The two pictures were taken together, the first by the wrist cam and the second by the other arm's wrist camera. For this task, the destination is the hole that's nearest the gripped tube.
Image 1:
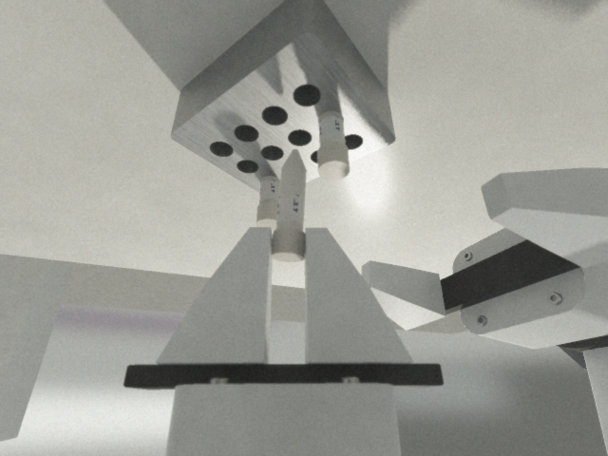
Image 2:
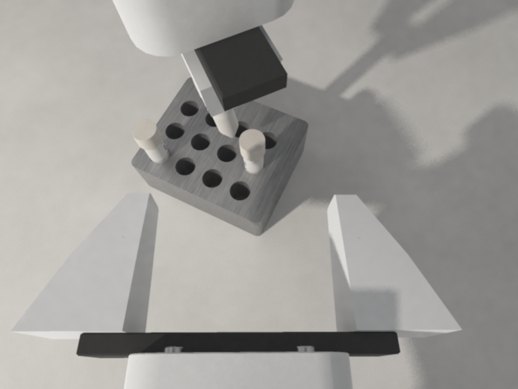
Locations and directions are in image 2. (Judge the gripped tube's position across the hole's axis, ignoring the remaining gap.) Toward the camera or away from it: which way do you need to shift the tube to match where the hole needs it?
Toward

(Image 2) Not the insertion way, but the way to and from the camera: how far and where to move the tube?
3.1 mm closer to the camera

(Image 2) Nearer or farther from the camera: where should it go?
nearer

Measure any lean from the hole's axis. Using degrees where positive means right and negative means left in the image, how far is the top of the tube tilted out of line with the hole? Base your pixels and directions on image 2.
-7°

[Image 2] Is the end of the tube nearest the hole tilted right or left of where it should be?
right

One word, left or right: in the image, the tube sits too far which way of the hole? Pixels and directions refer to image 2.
right

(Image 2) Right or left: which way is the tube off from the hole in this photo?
It's off to the right.

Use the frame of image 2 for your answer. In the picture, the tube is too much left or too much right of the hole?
Too much right
